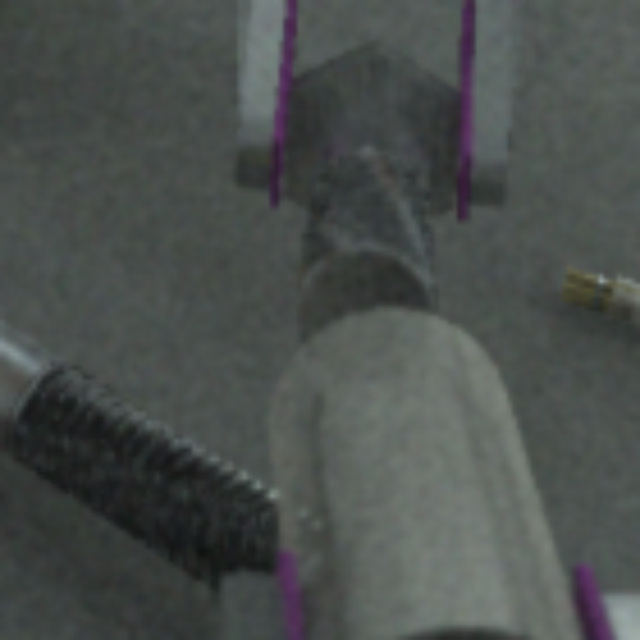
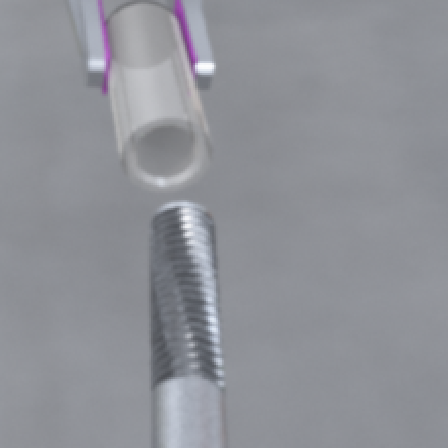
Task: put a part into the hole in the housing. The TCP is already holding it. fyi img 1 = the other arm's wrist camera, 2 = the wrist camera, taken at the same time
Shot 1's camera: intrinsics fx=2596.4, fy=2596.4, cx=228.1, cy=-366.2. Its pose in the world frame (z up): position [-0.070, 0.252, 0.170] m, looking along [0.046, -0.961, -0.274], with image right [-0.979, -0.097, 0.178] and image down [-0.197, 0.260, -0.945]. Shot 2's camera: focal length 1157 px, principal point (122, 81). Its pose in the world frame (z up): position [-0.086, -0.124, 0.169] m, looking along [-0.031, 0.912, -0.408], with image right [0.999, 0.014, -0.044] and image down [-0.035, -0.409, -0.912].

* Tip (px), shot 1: (366, 314)
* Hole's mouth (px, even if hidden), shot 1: (389, 422)
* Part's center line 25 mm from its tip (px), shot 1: (368, 241)
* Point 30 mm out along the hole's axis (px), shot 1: (358, 272)
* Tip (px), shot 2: (181, 222)
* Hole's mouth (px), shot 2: (166, 156)
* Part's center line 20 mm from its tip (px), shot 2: (184, 308)
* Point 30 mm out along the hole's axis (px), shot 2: (188, 257)
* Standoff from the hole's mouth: 20.6 mm
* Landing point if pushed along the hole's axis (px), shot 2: (167, 156)
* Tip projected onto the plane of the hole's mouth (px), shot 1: (387, 422)
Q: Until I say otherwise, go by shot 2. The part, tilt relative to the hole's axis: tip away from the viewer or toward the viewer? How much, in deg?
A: 5° toward
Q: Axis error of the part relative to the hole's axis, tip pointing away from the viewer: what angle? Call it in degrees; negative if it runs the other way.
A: -5
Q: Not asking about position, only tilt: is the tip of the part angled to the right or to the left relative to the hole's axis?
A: Right
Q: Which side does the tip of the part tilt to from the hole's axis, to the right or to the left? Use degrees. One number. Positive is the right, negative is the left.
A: 7
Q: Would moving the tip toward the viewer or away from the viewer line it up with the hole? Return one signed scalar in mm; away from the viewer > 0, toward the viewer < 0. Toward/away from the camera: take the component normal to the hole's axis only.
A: 0.0
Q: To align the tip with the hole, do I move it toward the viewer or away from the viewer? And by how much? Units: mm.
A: 0.0 mm
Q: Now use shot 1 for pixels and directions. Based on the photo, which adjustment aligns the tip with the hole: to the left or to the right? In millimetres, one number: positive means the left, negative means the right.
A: -0.1
